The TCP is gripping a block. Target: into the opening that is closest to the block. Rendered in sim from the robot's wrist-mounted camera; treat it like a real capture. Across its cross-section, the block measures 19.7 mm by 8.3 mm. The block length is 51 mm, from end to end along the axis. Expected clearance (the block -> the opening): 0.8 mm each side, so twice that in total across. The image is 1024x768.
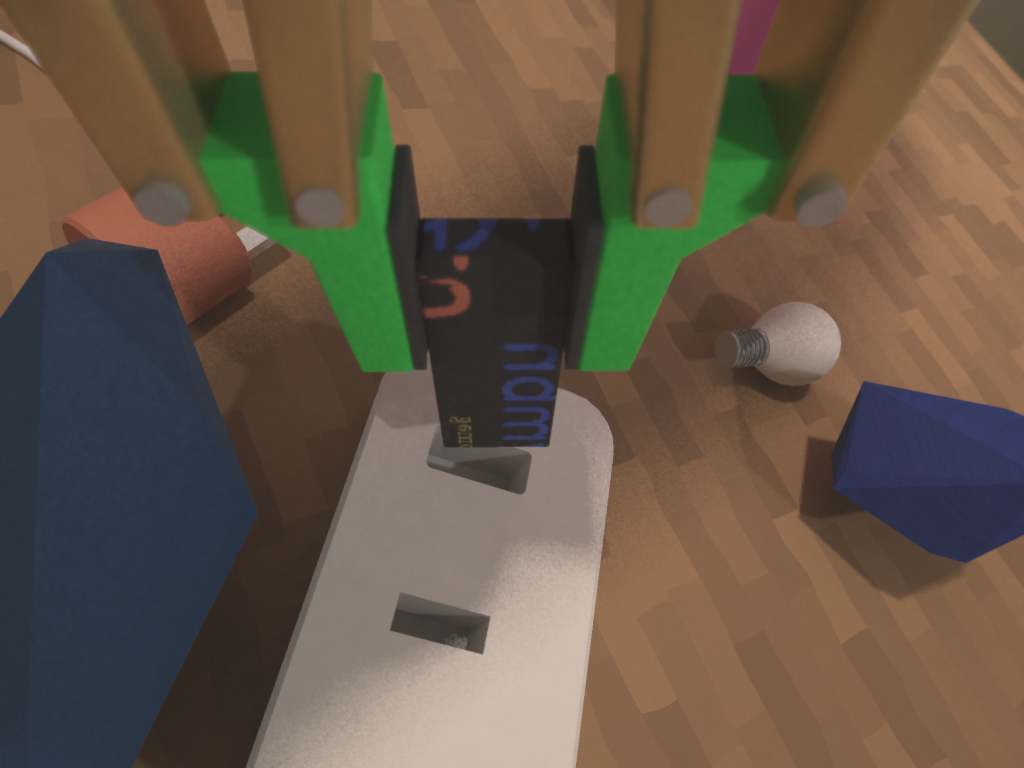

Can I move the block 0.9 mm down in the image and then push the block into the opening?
Not yet. Tilt the block's tail end 16° right and 3° down in the image, pivoting on its tip. Twist it 12° clockwise, as seen from its tail end. Then make that move, and push it straight in.
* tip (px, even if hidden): [496, 429]
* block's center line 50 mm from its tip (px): [495, 243]
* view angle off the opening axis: 26°
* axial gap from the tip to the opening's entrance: 13.0 mm
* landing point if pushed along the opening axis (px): [479, 455]
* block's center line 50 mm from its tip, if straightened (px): [604, 269]
